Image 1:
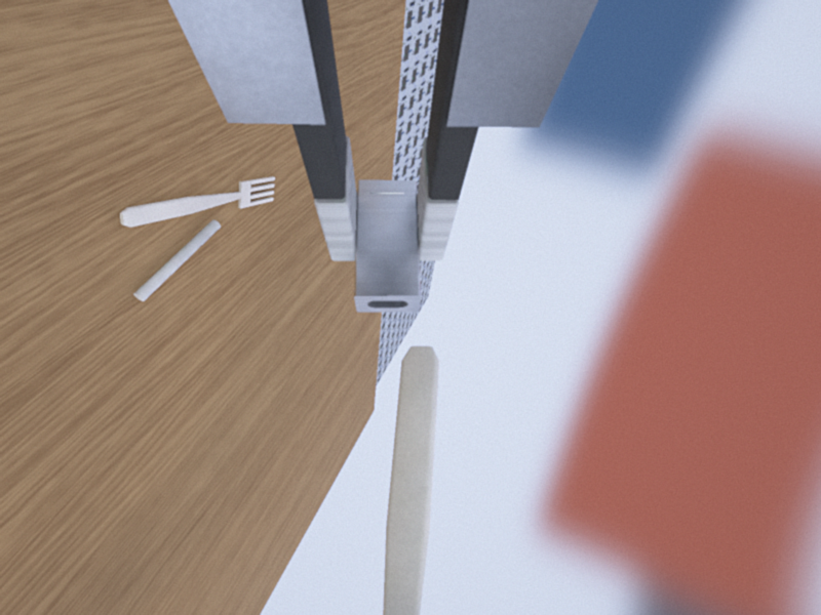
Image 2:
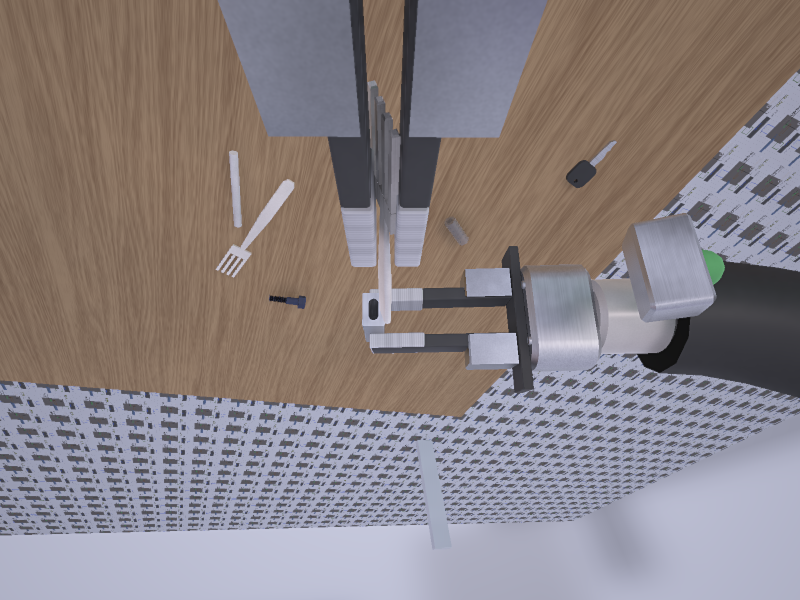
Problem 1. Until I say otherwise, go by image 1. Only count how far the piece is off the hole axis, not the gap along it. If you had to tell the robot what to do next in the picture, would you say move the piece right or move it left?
I'd say move it left.
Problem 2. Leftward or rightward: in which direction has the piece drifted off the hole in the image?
Rightward
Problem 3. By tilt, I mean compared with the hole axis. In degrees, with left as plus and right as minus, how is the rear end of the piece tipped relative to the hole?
+6°
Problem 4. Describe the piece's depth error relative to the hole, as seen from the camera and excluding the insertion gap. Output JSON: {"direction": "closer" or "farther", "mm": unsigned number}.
{"direction": "closer", "mm": 6.1}
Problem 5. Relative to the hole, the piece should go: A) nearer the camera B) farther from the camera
B
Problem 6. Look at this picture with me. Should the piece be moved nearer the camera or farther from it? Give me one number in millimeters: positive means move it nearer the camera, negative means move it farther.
-6.1 mm
